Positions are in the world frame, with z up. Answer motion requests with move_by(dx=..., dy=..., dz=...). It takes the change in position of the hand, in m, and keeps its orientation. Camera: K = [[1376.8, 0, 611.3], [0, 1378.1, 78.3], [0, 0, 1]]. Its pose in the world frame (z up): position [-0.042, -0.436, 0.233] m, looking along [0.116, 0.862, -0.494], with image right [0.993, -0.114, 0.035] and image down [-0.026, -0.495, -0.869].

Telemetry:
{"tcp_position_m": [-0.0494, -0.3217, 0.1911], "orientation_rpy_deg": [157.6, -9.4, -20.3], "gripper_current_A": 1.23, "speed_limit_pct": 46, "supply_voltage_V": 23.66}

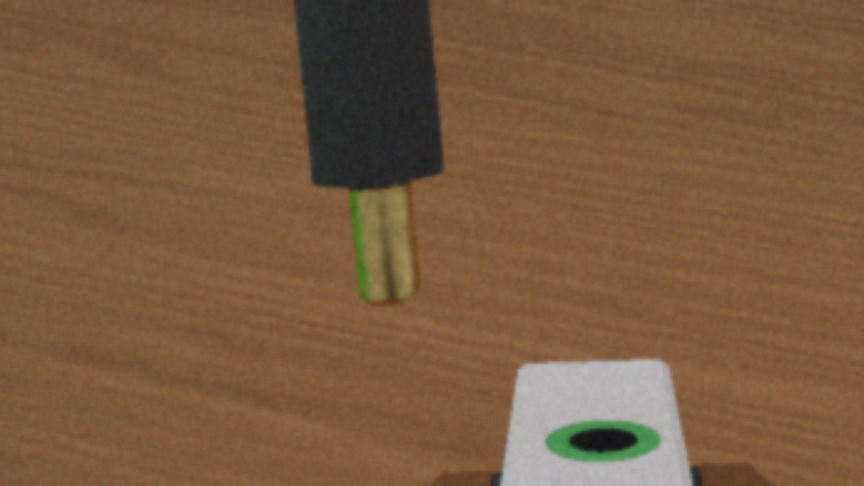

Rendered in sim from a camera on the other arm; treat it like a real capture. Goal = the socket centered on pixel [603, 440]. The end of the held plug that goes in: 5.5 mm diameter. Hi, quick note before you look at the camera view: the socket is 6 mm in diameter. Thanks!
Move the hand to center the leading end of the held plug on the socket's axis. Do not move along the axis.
move_by(dx=0.0176, dy=-0.0056, dz=0.0027)
